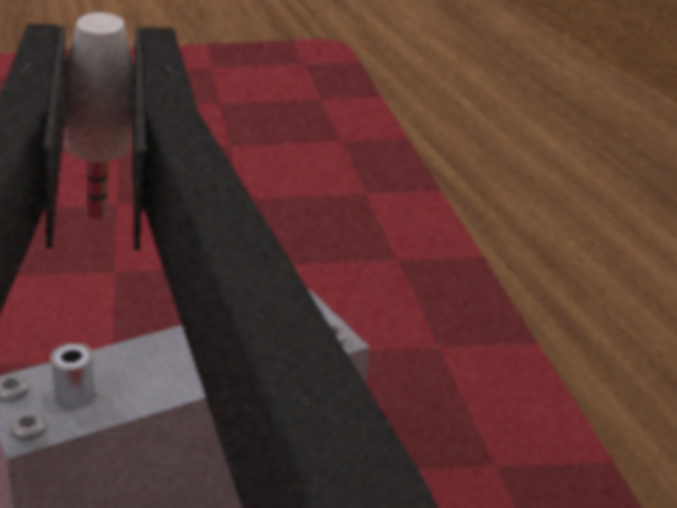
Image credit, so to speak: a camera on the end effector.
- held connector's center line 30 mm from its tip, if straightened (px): (84, 42)
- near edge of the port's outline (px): (72, 363)
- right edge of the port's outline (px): (83, 355)
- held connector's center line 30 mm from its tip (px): (99, 52)
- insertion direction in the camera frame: [0.05, 0.92, 0.40]
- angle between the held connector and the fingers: 90°
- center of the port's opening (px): (71, 356)
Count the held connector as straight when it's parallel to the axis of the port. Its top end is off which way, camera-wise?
Toward the camera.
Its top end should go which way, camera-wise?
Away from the camera.
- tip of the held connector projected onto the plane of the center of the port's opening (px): (108, 385)
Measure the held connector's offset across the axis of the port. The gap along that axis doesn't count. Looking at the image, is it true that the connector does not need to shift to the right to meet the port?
Yes
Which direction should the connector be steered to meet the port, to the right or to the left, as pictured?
It should be steered to the left.
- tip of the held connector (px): (96, 215)
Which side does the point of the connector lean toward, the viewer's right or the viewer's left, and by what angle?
The viewer's left, 4°
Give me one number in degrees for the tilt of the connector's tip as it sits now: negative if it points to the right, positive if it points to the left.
+4°
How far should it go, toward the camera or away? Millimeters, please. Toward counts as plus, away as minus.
-9 mm
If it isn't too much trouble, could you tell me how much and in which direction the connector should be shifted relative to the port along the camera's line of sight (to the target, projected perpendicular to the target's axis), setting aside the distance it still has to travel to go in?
9 mm away from the camera
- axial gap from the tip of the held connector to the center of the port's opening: 35 mm
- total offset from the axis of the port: 11 mm
